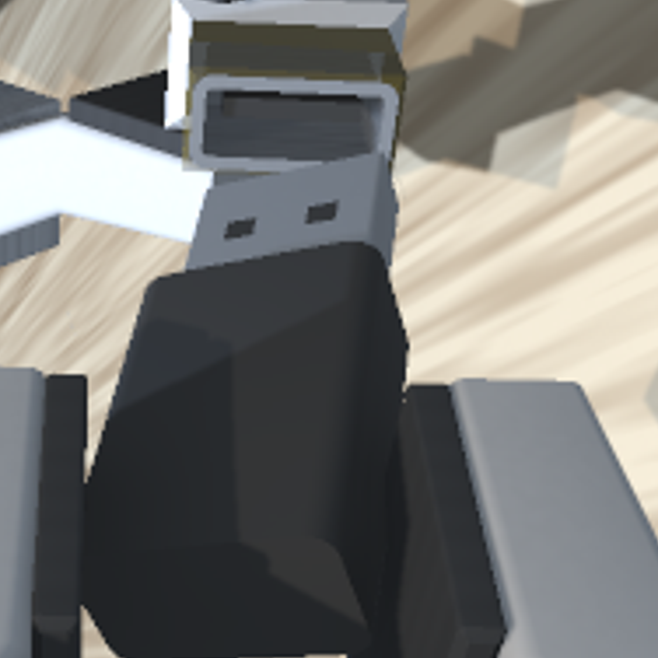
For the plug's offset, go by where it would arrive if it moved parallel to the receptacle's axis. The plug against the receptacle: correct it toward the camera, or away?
toward the camera
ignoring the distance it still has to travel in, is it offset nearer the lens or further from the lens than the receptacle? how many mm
further from the lens, 2.2 mm
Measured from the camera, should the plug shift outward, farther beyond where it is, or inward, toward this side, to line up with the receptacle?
Inward
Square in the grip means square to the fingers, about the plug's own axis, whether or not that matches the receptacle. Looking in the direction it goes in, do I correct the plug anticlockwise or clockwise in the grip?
clockwise
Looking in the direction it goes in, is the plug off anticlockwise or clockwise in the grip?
anticlockwise
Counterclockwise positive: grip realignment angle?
-23°
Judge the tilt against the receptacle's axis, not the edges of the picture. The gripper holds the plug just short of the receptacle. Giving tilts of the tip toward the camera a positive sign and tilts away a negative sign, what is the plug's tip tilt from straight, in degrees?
+13°
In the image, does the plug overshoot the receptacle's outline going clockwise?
No.
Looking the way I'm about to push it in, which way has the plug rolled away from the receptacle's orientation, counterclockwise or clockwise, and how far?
Counterclockwise, 22°.
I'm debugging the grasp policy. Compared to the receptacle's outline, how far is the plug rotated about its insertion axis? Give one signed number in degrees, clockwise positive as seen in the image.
-22°
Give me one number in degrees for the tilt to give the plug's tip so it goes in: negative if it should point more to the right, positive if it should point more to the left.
+12°
